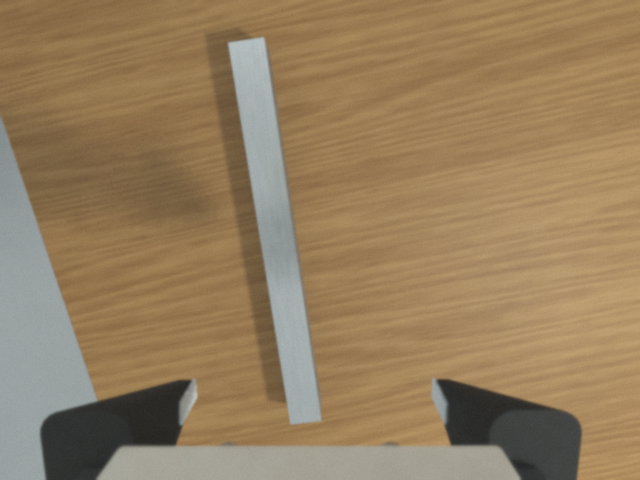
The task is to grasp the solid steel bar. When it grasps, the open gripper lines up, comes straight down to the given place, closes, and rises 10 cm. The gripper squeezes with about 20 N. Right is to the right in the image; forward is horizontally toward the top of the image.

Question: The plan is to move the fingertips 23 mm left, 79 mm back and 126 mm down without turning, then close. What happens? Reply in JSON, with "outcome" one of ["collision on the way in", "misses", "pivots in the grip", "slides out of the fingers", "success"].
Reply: {"outcome": "pivots in the grip"}

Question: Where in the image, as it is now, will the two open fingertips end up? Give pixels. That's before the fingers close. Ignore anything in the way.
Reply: (222, 400) and (341, 400)

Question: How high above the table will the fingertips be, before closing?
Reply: 11 mm

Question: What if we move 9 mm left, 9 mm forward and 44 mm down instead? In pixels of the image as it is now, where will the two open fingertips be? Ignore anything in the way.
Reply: (204, 316) and (385, 315)

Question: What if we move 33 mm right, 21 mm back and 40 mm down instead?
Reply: (302, 385) and (482, 384)

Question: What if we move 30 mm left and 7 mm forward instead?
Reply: (106, 368) and (342, 368)

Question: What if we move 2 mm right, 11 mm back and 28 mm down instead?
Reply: (224, 376) and (418, 375)

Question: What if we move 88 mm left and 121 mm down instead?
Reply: (110, 286) and (238, 286)

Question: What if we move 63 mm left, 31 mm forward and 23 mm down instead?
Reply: (40, 280) and (249, 280)
